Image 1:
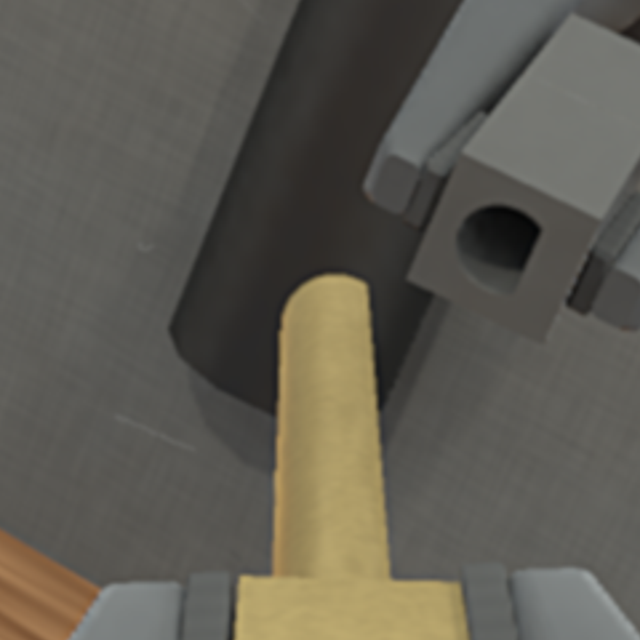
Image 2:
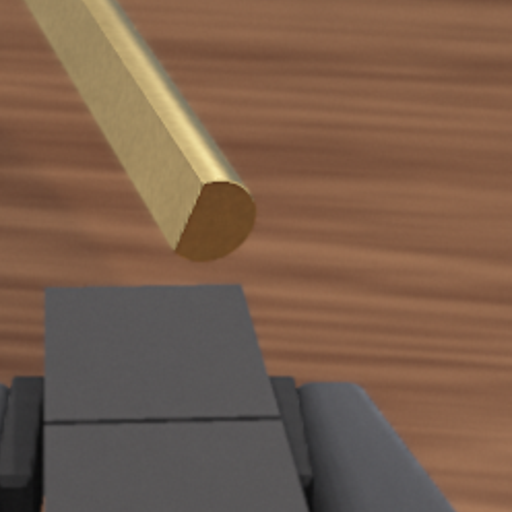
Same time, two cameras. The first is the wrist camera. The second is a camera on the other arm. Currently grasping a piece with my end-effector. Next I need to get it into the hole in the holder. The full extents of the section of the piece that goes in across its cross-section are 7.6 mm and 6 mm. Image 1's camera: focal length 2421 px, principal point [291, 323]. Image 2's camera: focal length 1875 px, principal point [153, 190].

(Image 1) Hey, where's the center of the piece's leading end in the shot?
[334, 325]
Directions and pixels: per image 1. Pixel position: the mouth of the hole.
[502, 250]
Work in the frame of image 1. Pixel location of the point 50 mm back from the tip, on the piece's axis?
[344, 603]
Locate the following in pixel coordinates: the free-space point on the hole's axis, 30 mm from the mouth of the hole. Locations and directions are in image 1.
[396, 404]
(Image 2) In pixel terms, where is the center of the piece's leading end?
[211, 222]
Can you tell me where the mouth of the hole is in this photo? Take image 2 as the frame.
[143, 376]
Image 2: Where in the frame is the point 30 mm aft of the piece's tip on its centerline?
[104, 55]
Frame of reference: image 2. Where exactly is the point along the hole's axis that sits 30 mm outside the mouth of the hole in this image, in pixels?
[125, 231]
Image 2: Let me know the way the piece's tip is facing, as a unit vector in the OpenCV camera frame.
[0.30, 0.50, -0.81]
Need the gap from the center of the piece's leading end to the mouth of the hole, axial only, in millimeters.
26.8 mm
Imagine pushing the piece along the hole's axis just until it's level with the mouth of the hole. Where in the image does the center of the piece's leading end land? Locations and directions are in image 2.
[246, 349]
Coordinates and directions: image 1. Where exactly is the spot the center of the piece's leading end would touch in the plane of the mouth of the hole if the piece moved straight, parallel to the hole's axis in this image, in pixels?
[436, 196]
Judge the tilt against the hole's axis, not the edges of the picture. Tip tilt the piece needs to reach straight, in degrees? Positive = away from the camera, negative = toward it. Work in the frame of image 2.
-16°
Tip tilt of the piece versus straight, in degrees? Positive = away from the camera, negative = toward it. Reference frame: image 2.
+16°
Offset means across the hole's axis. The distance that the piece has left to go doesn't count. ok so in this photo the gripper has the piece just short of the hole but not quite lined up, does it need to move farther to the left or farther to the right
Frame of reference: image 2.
farther to the left
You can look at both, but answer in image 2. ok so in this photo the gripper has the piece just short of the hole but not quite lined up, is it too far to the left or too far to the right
too far to the right
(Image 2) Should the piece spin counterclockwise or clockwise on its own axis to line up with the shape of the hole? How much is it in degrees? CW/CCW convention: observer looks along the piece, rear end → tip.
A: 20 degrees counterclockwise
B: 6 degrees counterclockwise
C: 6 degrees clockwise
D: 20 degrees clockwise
D
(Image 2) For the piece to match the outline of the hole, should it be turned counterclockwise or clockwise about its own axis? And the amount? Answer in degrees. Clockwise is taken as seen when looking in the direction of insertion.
clockwise, 20 degrees
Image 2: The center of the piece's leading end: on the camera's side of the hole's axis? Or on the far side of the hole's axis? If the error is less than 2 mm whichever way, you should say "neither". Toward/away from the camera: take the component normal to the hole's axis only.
neither
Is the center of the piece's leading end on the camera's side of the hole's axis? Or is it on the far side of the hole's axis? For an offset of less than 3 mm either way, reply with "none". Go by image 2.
none
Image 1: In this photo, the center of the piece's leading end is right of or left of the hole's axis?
left
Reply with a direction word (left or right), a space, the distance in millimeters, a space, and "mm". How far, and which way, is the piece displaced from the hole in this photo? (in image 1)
left 5.7 mm
